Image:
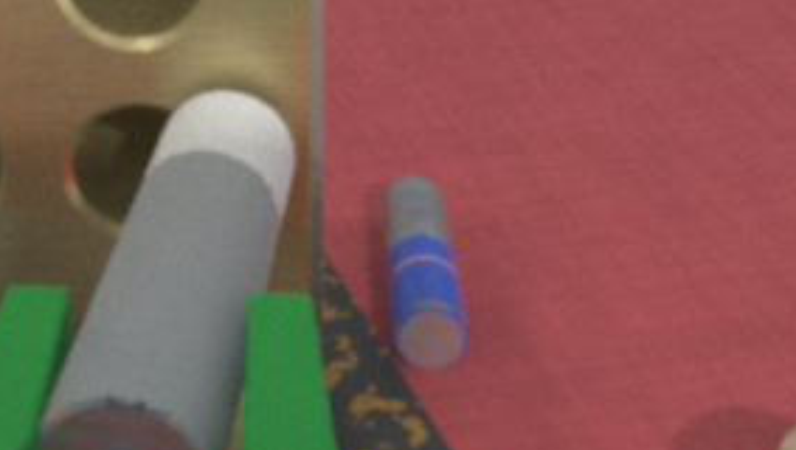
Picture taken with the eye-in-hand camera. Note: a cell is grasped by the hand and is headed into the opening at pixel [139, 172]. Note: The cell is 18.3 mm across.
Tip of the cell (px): (228, 151)
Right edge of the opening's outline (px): (207, 182)
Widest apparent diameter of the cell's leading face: 134 px
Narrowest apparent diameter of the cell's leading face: 118 px
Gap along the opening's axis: 2.4 mm
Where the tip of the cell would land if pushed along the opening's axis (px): (229, 142)
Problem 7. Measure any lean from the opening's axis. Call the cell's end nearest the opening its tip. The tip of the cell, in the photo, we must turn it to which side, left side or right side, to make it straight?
left
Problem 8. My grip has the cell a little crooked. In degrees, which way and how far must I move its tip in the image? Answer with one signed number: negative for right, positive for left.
6.4°
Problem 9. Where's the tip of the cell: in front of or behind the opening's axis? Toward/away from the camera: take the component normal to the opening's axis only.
In front
